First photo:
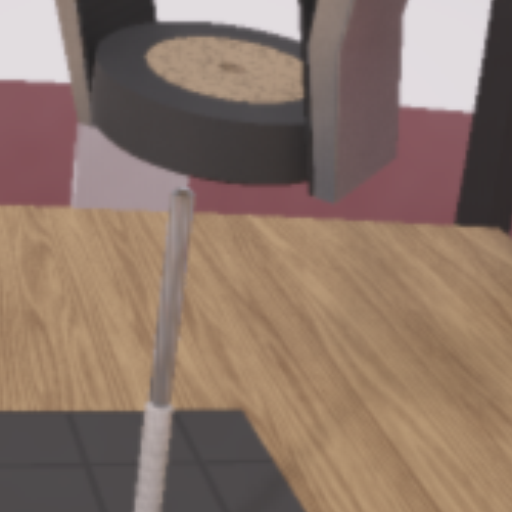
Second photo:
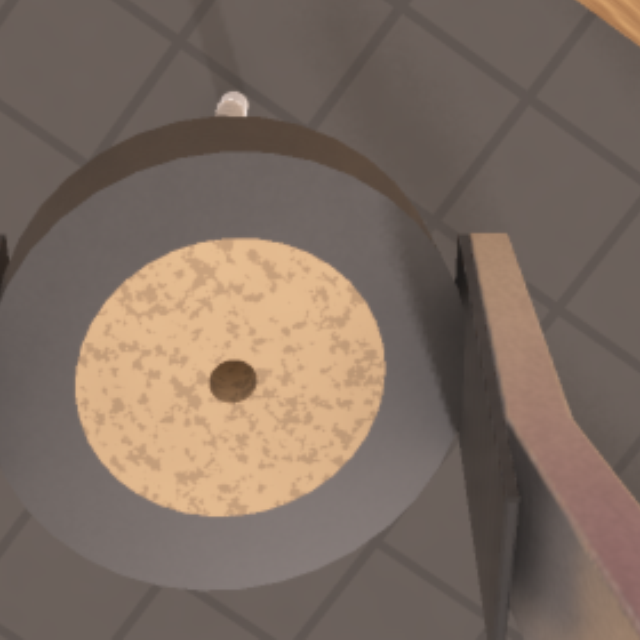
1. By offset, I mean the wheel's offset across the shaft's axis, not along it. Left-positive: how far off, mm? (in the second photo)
-8.1 mm
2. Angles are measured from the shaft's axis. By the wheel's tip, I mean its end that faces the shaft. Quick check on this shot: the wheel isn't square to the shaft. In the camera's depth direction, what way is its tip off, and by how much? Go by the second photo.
Toward the camera, 4°
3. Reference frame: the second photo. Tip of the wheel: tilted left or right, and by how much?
Left by 9°
